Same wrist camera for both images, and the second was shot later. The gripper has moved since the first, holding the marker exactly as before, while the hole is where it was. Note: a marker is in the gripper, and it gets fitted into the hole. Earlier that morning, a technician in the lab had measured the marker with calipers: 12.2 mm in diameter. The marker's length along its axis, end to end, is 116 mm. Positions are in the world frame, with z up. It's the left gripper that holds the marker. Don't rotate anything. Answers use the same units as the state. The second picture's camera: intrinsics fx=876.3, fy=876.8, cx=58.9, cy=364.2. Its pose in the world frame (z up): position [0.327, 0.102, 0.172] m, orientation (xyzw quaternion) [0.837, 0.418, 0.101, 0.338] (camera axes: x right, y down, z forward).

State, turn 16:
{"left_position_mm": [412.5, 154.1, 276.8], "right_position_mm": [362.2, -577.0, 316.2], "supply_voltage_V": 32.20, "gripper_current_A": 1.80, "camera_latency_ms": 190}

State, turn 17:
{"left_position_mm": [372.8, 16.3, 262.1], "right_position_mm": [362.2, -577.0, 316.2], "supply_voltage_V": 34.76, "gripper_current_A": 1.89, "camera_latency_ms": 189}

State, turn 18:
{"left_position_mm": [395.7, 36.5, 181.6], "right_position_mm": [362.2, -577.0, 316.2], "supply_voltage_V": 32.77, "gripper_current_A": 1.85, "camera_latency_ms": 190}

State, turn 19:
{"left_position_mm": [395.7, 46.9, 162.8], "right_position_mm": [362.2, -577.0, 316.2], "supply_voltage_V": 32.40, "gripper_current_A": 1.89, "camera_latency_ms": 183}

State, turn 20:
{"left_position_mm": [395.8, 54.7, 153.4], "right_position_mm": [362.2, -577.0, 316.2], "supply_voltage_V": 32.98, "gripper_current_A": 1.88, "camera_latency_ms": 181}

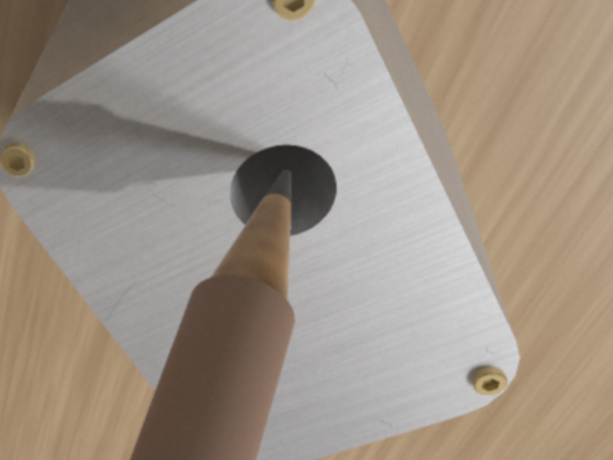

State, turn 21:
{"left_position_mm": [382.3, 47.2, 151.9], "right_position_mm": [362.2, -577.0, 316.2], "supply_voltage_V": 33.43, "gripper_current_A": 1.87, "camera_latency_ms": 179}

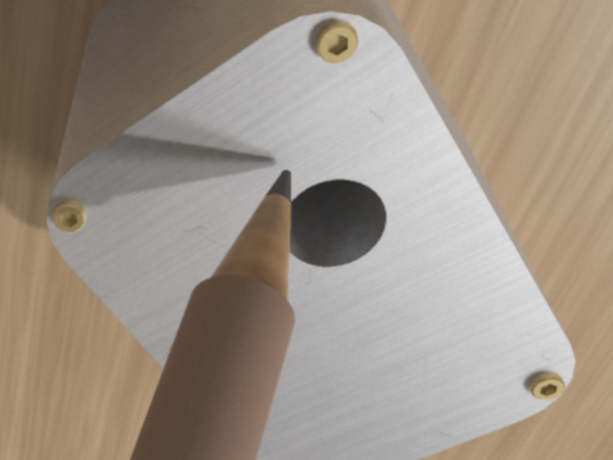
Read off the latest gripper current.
1.87 A

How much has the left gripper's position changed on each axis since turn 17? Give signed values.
[9.5, 30.9, -110.2]
